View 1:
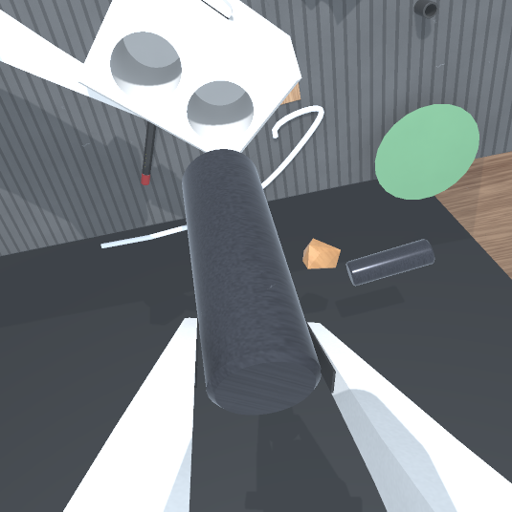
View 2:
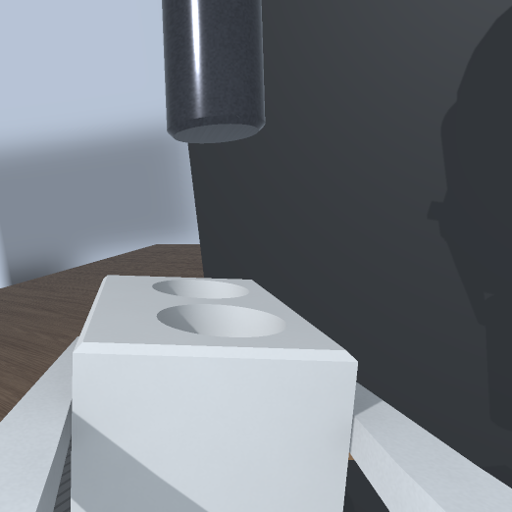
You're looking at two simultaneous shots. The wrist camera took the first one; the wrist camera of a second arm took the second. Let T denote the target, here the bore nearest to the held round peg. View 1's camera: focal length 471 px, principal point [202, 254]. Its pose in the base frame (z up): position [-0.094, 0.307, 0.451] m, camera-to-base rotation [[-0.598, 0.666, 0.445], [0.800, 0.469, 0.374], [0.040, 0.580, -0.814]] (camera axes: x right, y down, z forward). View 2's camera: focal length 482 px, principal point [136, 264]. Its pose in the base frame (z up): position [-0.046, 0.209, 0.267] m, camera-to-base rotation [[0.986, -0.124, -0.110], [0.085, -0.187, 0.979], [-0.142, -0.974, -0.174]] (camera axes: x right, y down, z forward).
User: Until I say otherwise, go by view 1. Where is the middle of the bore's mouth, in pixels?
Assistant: [220, 112]

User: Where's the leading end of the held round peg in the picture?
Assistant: [219, 179]

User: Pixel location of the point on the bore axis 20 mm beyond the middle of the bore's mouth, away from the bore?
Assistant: [220, 134]

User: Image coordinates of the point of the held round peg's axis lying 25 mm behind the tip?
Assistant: [228, 218]

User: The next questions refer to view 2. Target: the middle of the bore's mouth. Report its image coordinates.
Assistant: [200, 288]

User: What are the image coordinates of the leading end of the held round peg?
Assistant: [215, 134]

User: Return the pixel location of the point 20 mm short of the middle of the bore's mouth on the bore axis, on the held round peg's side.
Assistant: [203, 228]

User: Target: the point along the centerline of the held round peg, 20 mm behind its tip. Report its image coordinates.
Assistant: [213, 71]

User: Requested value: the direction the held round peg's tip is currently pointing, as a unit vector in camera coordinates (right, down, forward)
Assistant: [0.04, 1.00, 0.04]

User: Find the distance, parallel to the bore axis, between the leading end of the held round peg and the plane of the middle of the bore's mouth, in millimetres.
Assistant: 50 mm

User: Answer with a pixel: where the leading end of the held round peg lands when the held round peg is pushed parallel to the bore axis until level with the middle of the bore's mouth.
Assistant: [207, 287]

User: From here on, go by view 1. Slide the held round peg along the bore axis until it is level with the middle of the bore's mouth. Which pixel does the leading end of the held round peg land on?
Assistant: [219, 118]

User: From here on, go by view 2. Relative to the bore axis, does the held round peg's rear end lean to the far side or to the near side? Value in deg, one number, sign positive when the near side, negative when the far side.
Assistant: -5

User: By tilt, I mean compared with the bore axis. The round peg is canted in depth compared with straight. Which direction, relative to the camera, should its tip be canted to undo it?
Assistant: Away from the camera

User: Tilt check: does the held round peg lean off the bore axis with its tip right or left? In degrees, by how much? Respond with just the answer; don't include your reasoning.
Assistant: Right, 5°

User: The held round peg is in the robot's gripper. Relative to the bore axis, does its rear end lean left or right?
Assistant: Left

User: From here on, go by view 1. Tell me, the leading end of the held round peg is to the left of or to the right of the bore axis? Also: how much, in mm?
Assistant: 0 mm

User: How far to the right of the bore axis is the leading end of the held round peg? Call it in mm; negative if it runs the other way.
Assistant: 0
